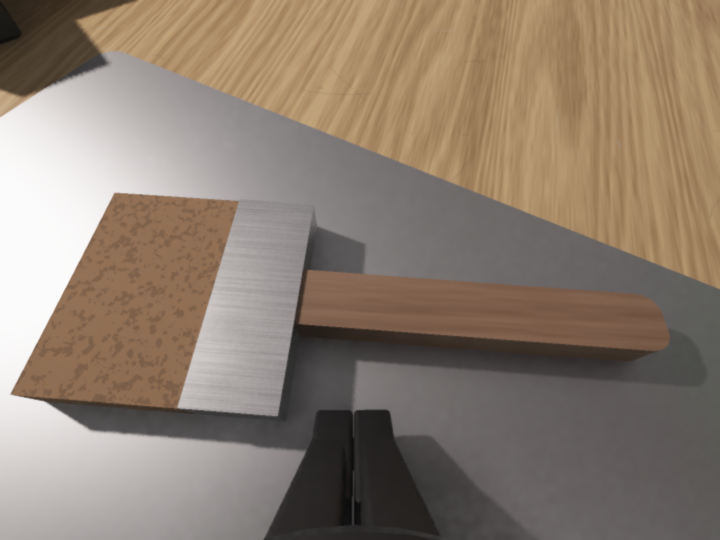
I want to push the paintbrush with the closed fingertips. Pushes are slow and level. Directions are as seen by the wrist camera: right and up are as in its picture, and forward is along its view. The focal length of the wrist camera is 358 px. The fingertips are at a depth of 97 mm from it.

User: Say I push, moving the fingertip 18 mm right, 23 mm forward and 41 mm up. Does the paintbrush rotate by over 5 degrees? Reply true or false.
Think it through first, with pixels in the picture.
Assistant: The push goes from (353, 423) to (408, 271).
In the picture, it goes mostly up.
The center of mass is at (284, 301).
The push's line passes right of the center of mass.
Pushing up, right of the center of mass, turns it counterclockwise.
Answer: true
